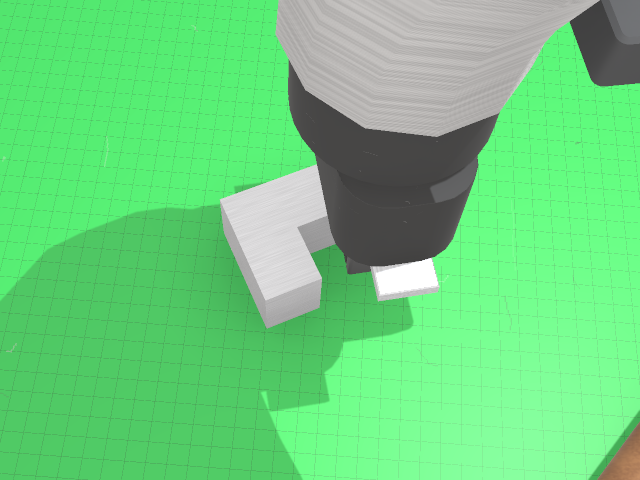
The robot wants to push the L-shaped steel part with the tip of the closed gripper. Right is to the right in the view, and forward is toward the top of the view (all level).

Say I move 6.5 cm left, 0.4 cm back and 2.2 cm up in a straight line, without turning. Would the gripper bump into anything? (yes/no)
yes
